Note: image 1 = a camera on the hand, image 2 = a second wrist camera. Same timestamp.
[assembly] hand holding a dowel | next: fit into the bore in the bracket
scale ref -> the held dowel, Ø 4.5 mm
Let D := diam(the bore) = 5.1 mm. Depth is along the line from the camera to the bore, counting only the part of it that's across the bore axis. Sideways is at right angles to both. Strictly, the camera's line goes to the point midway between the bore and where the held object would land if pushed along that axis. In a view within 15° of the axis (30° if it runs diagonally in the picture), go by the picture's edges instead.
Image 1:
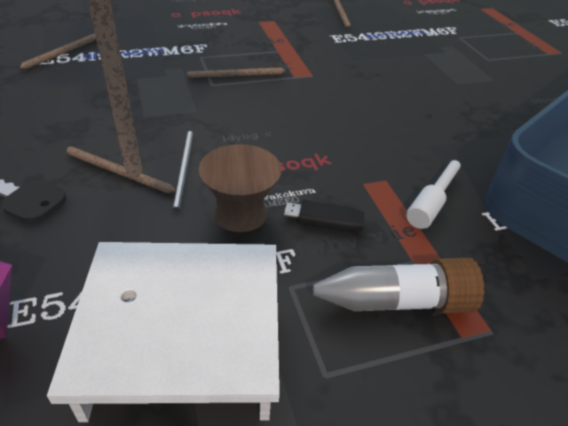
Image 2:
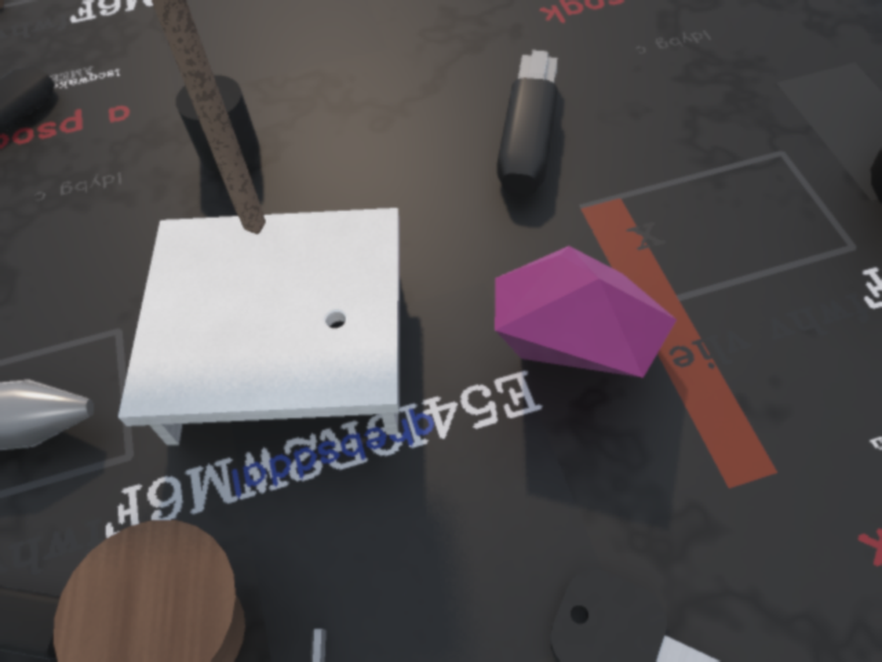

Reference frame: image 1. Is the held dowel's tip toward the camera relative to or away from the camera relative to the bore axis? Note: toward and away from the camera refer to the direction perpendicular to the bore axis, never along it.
away
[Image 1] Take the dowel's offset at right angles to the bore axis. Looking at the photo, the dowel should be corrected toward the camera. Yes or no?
Yes
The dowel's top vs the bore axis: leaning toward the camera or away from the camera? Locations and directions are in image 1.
toward
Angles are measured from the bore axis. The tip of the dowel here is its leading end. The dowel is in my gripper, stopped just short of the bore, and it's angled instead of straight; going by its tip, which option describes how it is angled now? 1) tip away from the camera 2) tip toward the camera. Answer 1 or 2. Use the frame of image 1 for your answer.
1
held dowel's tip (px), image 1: x=135, y=178
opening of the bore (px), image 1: x=128, y=295
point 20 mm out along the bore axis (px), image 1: x=117, y=254
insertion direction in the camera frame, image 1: [-0.06, 0.73, 0.68]
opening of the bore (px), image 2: x=335, y=319
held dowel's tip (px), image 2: x=257, y=232
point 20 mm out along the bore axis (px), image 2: x=320, y=270
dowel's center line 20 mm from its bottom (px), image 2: x=227, y=153
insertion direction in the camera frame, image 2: [0.04, 0.52, 0.85]
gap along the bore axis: 43 mm
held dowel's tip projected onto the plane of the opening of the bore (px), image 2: x=303, y=348
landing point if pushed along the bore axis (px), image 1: x=154, y=277
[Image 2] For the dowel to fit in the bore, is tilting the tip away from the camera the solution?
Yes
